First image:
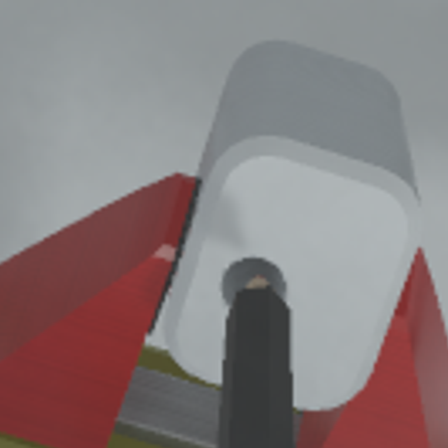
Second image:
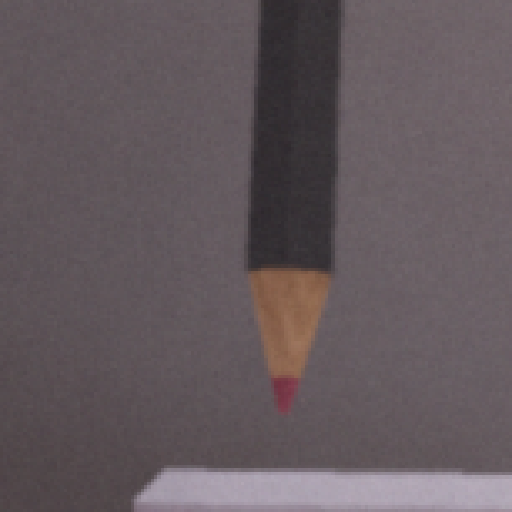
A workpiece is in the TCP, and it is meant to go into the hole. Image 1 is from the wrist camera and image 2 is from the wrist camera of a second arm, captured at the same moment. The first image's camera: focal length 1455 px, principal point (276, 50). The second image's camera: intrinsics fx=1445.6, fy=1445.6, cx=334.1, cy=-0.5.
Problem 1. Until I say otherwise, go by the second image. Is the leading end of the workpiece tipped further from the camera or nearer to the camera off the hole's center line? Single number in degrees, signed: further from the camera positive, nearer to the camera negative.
-1

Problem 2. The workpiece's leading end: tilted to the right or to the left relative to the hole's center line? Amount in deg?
Left, 1°

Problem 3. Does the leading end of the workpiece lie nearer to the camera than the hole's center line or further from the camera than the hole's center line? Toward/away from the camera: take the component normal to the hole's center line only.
Further

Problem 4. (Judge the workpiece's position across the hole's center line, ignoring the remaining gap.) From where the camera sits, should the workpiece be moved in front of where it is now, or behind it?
in front
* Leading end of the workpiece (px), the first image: (259, 277)
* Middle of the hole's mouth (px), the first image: (253, 288)
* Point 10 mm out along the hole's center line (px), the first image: (250, 323)
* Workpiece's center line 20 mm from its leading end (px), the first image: (257, 350)
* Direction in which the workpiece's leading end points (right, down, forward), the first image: [0.00, -0.26, 0.96]
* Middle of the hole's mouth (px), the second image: (283, 472)
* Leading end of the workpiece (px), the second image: (283, 412)
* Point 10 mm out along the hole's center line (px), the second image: (286, 333)
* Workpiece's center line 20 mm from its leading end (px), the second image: (295, 159)
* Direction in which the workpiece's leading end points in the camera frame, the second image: [-0.03, 0.95, -0.32]
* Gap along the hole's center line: 4.4 mm
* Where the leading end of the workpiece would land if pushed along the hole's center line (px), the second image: (282, 472)
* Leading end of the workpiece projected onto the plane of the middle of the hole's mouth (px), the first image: (260, 262)
